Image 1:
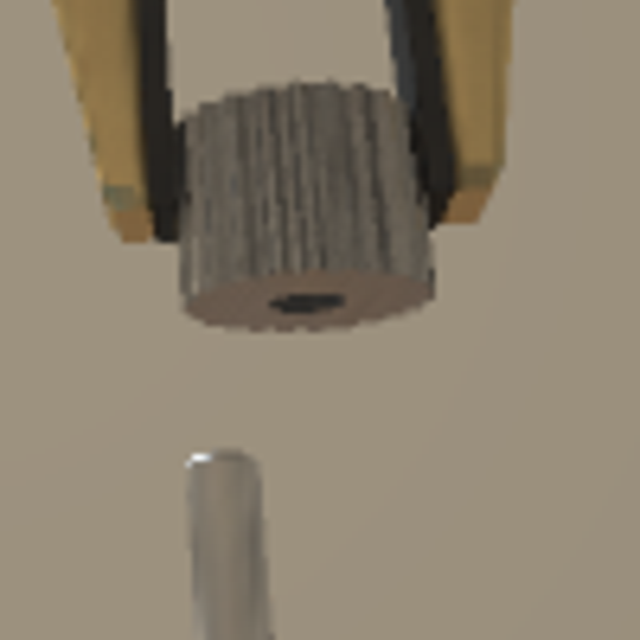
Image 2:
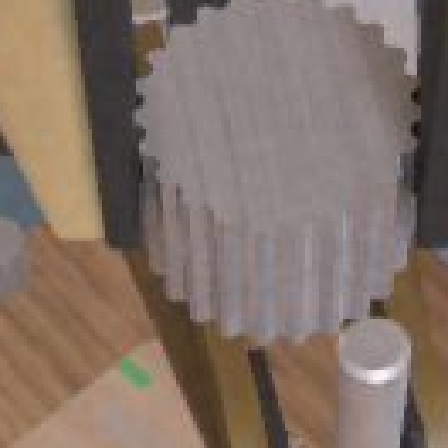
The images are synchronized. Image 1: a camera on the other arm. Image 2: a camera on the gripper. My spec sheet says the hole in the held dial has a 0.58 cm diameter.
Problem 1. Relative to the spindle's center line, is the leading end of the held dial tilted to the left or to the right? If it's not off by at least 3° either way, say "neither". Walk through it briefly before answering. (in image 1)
Leading end at (307, 303)
10 mm back along its center line: (295, 176)
If it were straight, that would be at (295, 176)
The difference has a component of 0.0 px to the left
At about 13.38 px/mm, that's 0.0 / 13.38 = 0.0 mm
Its rear end leans asin(0.0 / 10) = 0° that way
=> neither

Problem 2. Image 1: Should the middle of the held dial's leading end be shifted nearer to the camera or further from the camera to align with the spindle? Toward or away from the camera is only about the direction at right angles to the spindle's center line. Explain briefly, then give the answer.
Image 1: leading end at (307, 303), spindle at (221, 456)
Image 2: leading end at (277, 229), spindle at (374, 345)
Let g be the gap along the axis, d the offset away from image 1's camera, and s the offset to the right in image 1
s ≈ 7.2 mm
In image 1 it looks 10.9 mm out along the axis: 0.99 g - 0.16 d = 10.9
In image 2 it looks 7.4 mm out along the axis: 0.5 g - 0.87 d - 0.05 s = 7.4
Solving: g = 10.5 mm, d = -2.9 mm
=> Further
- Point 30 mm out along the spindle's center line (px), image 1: (194, 86)
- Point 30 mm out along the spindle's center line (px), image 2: (395, 96)
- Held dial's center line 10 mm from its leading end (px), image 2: (277, 145)
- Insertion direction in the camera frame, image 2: [0.00, 0.41, 0.91]
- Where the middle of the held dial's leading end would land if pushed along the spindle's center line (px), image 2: (277, 308)
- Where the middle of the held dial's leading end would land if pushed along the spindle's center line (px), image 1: (321, 446)

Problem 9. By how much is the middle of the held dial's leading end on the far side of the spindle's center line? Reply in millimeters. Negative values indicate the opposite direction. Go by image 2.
2.8

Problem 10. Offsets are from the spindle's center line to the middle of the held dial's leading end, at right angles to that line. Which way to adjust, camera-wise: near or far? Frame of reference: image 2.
Near.

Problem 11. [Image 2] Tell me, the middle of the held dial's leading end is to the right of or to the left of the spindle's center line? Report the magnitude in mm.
7.2 mm left

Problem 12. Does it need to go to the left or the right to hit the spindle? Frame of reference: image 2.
right
